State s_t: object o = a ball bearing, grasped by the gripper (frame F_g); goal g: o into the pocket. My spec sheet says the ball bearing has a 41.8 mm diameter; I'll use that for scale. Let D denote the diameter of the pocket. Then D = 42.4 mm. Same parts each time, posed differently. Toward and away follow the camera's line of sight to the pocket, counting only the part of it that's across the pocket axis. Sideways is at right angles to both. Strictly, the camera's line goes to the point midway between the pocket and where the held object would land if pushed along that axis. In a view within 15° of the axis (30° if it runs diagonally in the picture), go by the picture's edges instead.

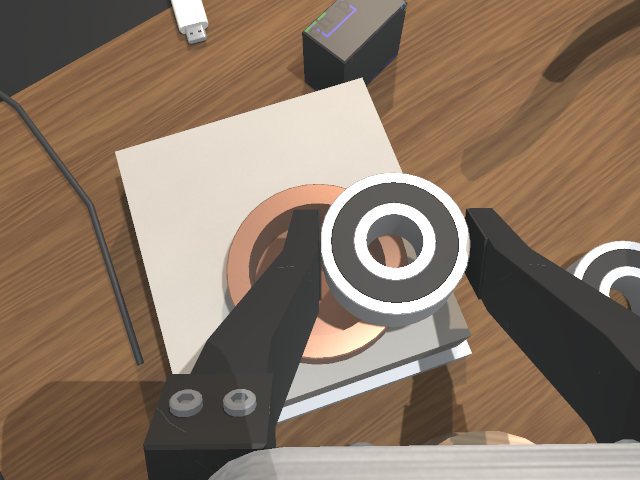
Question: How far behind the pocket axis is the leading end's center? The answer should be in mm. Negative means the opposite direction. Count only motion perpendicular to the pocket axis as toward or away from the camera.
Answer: 5.7

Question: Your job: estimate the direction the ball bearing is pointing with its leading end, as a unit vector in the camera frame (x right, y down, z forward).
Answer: [0.04, 0.32, 0.95]

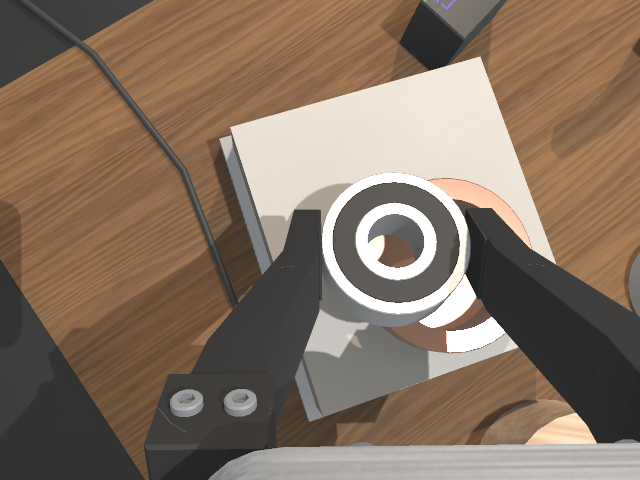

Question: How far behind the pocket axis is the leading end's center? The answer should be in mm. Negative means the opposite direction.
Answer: -19.6

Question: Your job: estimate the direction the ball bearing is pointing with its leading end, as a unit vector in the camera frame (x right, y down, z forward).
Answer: [-0.01, 0.32, 0.95]

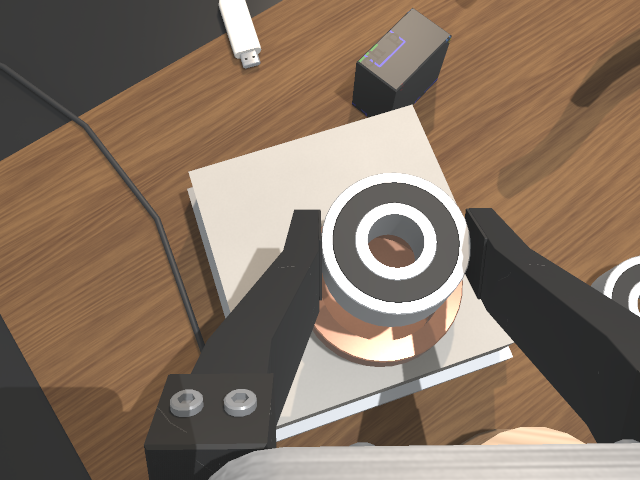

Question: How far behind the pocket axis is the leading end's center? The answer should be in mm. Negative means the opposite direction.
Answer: 0.0

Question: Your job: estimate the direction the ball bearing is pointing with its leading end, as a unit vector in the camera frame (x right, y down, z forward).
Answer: [-0.01, 0.32, 0.95]

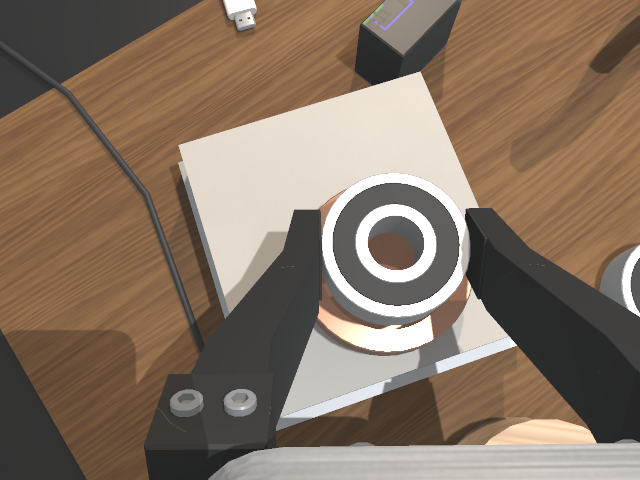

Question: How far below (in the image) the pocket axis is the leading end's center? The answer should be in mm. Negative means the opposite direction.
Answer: -0.1

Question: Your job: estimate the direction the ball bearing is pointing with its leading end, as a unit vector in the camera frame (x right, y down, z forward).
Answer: [-0.01, 0.26, 0.97]

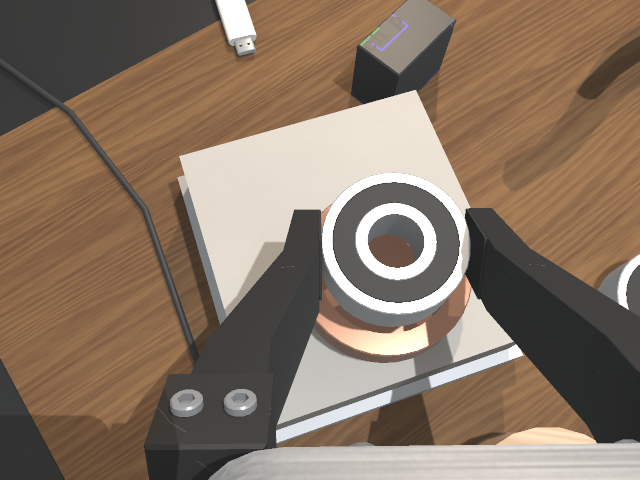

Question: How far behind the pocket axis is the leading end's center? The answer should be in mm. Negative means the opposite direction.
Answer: 0.0

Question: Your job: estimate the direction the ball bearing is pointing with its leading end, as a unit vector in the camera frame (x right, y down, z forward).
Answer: [-0.01, 0.32, 0.95]

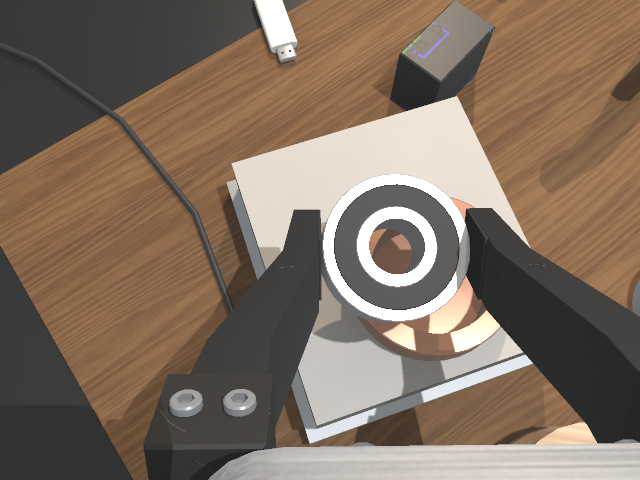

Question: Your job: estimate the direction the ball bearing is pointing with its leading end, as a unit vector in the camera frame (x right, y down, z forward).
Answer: [-0.06, 0.15, 0.99]

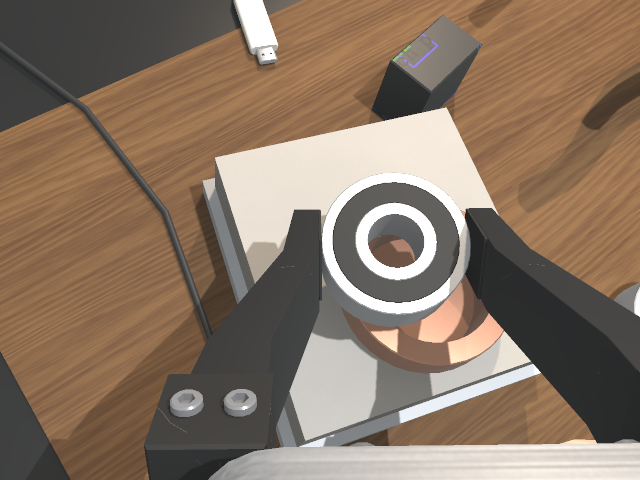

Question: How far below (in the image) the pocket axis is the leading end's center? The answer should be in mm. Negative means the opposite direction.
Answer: -2.3

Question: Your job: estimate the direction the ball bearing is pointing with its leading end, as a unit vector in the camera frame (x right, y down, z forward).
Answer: [-0.01, 0.32, 0.95]
